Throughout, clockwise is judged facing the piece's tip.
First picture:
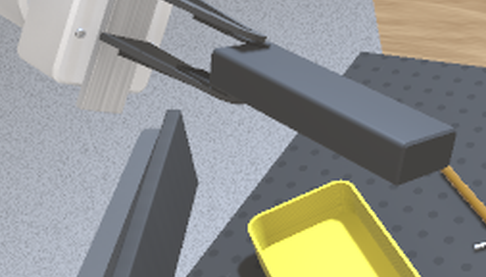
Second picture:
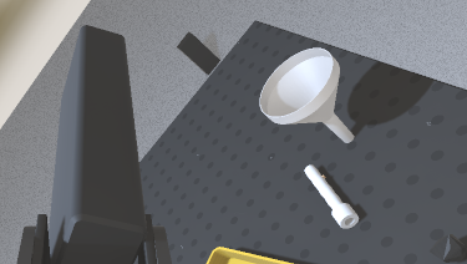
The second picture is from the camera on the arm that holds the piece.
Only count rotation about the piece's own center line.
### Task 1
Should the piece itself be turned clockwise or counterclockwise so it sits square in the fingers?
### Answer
clockwise
